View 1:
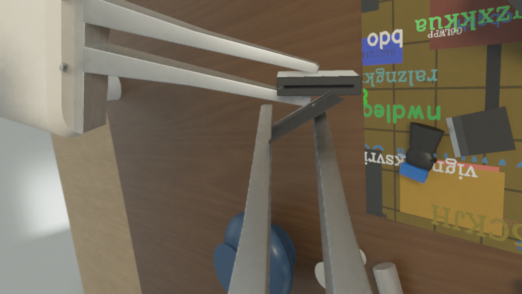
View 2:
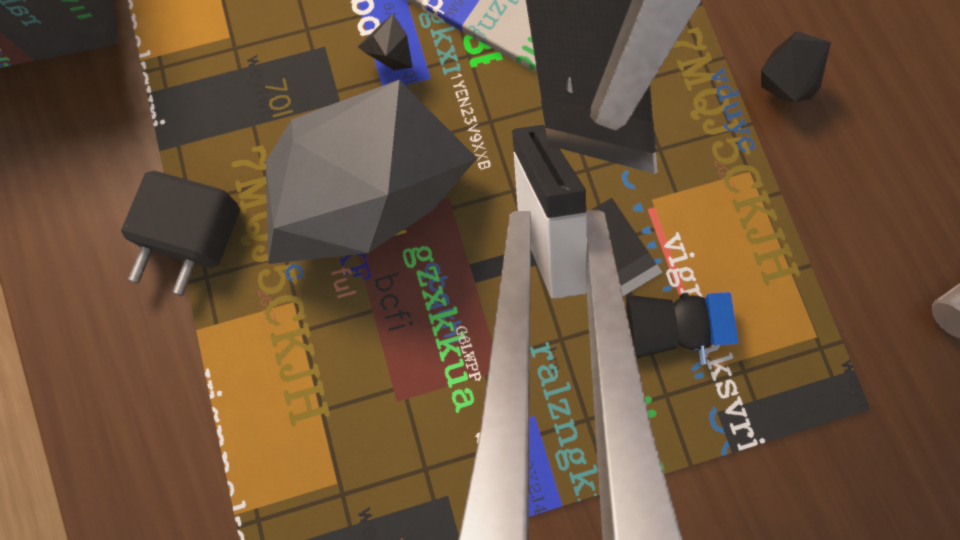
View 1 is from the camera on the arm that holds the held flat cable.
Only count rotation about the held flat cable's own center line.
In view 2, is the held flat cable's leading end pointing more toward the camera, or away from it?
away
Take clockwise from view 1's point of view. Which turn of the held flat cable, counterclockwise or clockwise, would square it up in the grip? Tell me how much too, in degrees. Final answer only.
clockwise, 30.0°
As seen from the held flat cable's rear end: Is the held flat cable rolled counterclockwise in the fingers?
yes
